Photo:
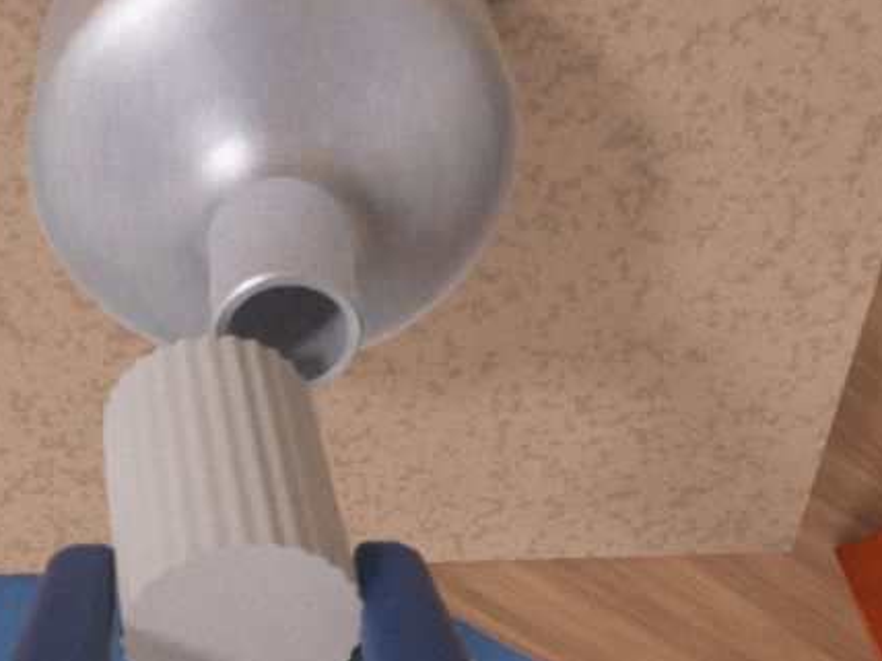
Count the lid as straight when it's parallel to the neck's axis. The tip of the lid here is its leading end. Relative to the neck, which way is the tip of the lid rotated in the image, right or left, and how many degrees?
Left, 5 degrees
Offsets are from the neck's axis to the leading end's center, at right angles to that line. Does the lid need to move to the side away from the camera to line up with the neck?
No
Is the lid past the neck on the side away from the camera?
Yes
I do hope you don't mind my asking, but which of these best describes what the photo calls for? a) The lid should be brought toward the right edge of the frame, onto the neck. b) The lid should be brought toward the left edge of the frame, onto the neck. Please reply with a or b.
a
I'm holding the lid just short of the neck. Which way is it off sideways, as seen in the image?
Left.
